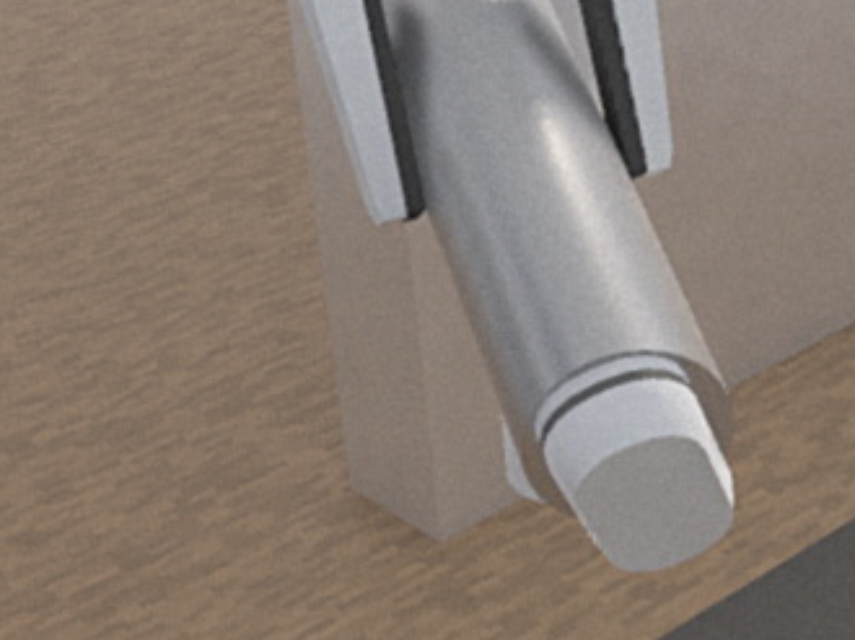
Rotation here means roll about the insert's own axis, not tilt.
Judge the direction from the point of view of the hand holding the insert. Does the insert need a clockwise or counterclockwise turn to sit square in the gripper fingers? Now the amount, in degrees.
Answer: counterclockwise, 21°
